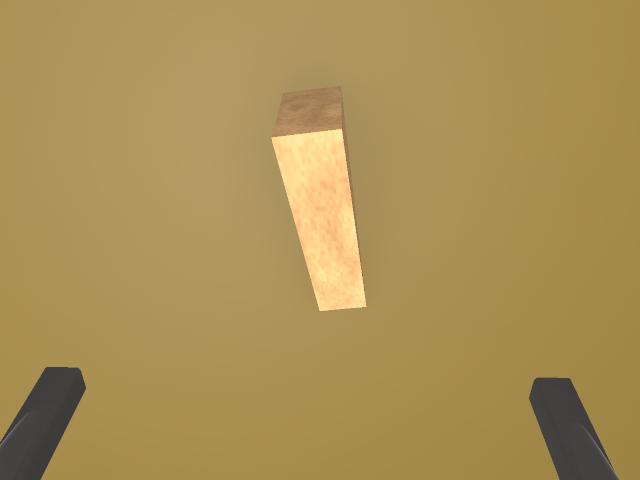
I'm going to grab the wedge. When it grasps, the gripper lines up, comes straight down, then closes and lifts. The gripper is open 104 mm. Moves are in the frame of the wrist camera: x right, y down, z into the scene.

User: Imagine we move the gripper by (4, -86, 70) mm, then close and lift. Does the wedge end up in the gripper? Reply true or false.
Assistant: false

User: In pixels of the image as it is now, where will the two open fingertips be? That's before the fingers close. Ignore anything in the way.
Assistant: (177, 91) and (468, 94)

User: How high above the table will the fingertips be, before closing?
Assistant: 21 mm

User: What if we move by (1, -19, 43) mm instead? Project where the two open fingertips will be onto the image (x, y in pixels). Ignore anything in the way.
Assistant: (146, 283) and (481, 290)

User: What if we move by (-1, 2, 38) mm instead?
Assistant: (132, 355) and (477, 362)
